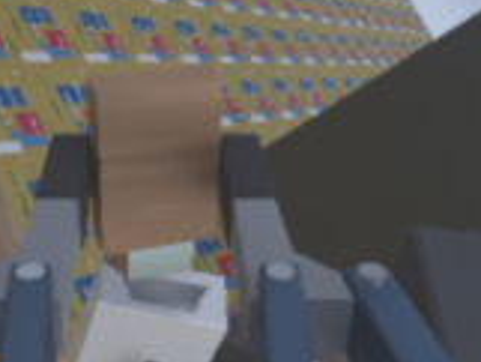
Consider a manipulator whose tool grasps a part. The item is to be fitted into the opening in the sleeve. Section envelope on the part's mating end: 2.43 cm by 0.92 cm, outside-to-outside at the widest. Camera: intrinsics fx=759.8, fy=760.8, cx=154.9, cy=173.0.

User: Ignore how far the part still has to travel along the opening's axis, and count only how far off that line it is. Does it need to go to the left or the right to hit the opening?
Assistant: right

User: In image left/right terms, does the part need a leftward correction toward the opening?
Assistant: No

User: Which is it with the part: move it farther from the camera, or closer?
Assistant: Move it farther from the camera, 3 mm.

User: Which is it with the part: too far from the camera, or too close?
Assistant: Too close to the camera, 3 mm.

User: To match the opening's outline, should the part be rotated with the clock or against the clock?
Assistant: with

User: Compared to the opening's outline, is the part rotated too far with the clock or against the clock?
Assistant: against

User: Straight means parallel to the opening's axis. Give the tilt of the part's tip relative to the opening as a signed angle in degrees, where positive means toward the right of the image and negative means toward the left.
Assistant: +18°

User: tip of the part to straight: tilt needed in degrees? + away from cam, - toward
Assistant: +8°
